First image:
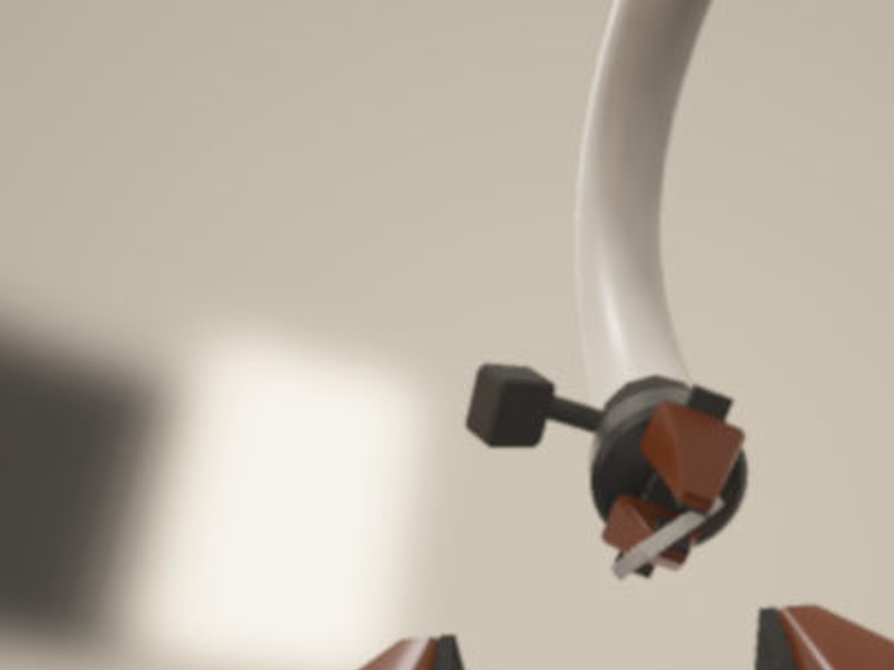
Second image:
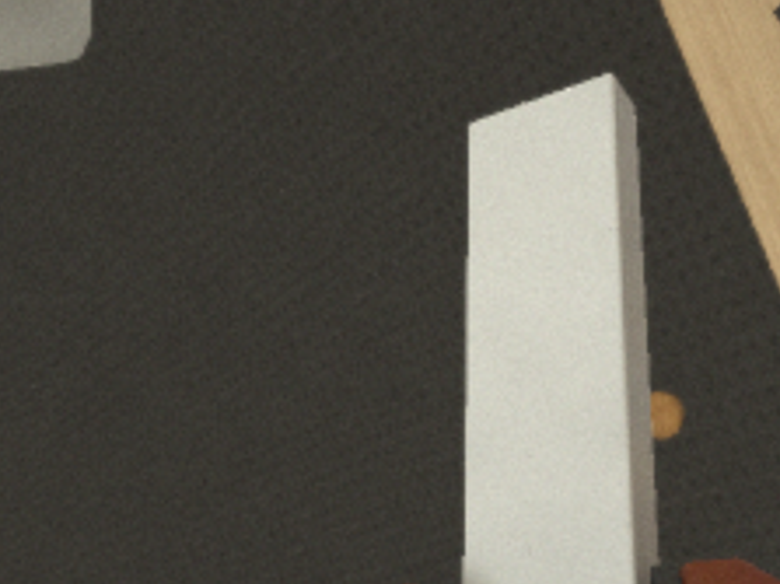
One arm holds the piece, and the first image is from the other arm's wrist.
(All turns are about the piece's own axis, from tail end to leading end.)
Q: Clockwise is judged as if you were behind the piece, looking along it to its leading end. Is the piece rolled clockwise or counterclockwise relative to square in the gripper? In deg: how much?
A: 25° counterclockwise
